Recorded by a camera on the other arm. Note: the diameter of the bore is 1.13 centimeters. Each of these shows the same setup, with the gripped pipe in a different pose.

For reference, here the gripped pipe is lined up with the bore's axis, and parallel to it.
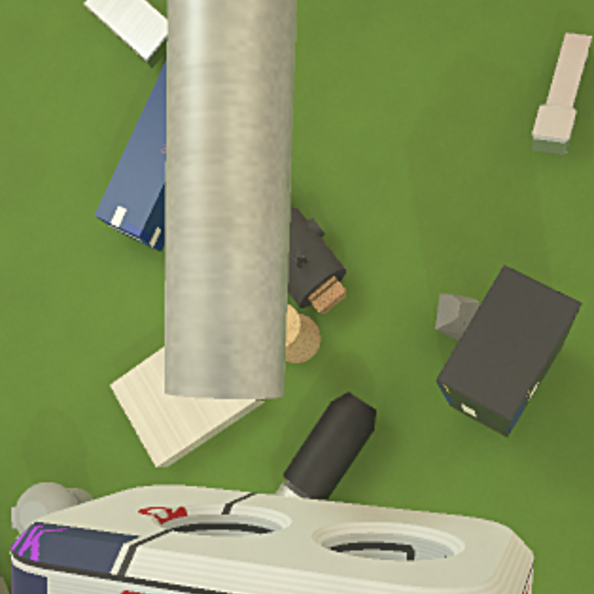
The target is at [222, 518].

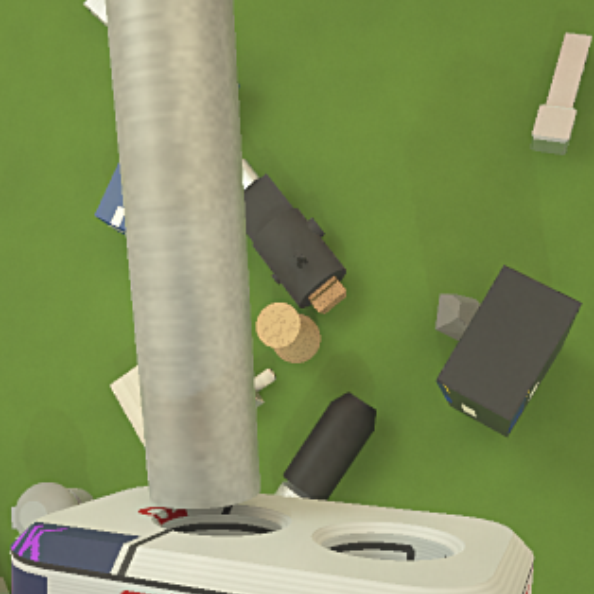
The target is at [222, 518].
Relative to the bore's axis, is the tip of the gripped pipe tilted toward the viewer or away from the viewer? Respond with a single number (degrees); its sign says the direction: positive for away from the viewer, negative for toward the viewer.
4

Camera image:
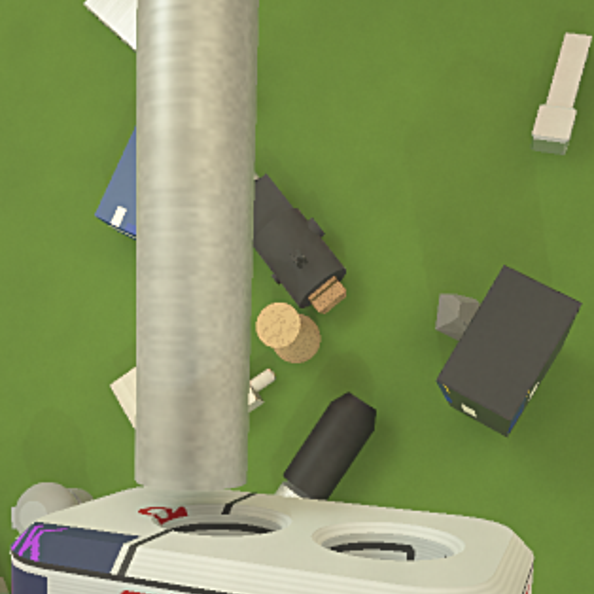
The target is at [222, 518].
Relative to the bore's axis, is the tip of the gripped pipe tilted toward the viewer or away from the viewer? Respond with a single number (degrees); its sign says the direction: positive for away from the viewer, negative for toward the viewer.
0

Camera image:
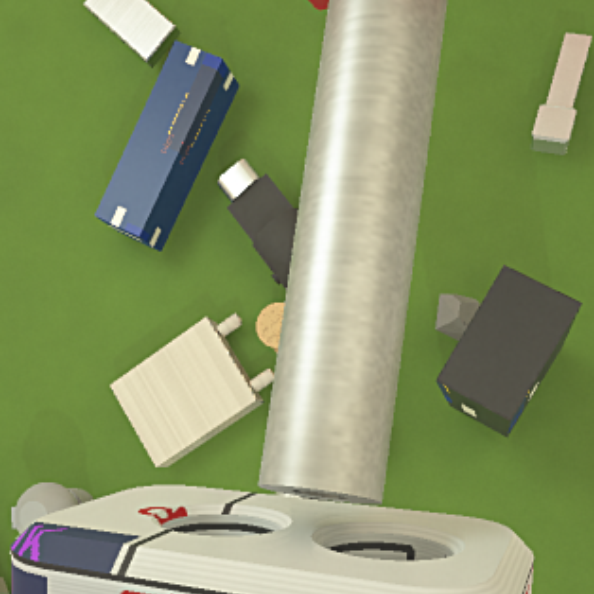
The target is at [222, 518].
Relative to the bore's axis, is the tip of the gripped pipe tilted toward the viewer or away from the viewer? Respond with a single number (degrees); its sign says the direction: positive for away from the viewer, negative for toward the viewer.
-15

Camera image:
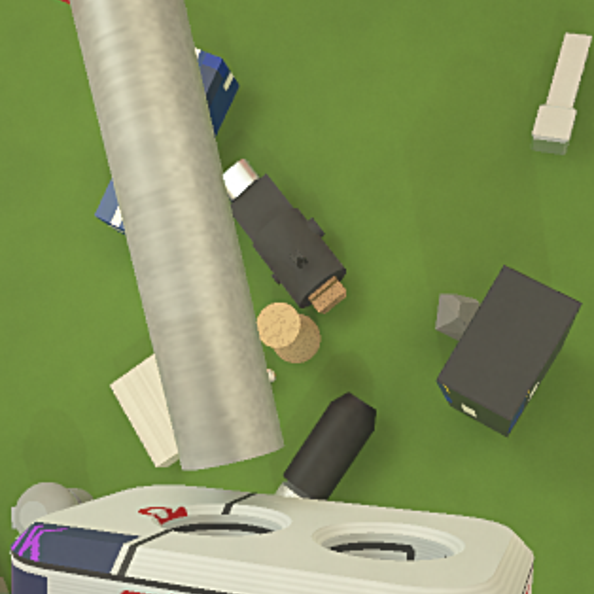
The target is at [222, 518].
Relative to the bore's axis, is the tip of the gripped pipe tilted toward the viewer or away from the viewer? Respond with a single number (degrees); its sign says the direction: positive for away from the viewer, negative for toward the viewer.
-3

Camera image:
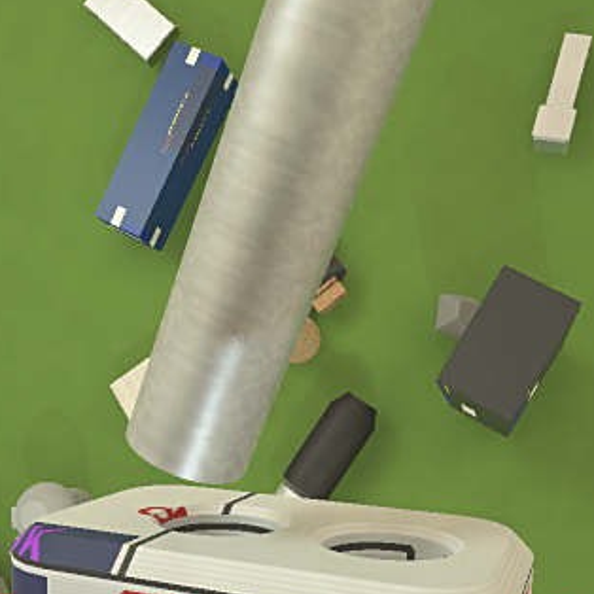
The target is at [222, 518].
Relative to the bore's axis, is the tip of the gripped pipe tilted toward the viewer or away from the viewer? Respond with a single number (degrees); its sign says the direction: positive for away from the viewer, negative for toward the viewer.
17
